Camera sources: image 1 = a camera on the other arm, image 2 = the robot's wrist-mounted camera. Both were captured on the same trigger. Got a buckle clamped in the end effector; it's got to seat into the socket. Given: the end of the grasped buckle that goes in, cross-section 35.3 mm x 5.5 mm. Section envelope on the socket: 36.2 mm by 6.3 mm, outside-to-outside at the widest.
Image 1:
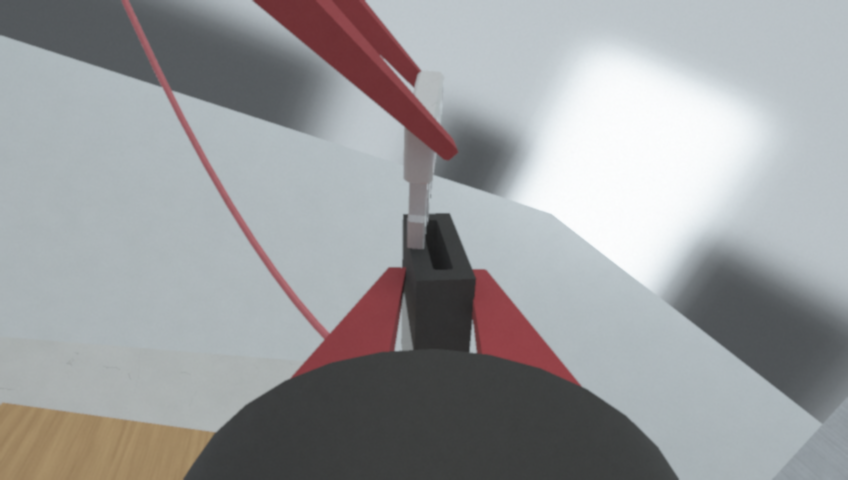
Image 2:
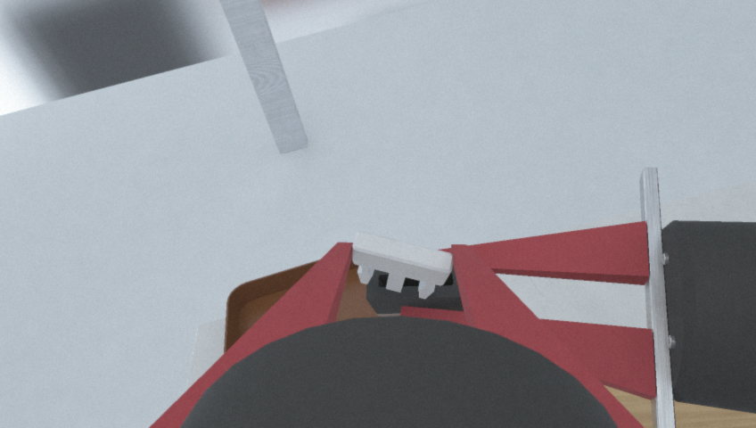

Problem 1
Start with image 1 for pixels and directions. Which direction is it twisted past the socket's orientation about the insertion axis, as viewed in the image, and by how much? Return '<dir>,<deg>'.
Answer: clockwise,11.8
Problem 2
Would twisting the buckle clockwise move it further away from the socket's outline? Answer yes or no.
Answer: Yes
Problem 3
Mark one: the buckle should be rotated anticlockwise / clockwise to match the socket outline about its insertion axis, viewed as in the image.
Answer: anticlockwise
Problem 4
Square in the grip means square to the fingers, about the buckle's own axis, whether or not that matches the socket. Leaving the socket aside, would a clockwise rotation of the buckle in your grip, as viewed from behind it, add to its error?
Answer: Yes
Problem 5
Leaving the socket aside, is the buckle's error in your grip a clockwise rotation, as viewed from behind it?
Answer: Yes
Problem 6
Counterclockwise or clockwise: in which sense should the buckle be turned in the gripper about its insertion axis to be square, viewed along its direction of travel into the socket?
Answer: Counterclockwise
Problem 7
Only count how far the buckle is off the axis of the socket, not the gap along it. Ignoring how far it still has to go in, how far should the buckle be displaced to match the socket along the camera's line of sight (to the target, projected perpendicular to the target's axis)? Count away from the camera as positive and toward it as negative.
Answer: -8.7 mm
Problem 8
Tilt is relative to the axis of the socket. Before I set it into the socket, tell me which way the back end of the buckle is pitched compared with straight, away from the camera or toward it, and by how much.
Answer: Toward the camera by 13.1°
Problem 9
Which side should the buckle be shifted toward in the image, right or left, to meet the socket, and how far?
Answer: Right, 5.4 mm
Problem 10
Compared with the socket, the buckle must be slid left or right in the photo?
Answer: Right
